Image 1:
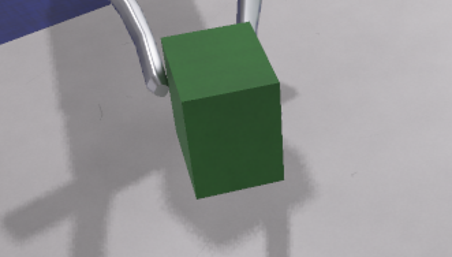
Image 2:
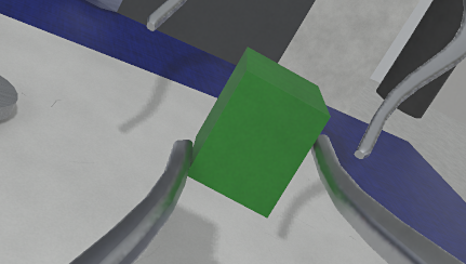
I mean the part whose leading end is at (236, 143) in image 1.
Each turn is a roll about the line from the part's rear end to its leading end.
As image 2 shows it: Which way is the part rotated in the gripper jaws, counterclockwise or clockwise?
clockwise
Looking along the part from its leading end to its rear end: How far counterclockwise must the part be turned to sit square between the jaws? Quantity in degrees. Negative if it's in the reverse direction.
-32
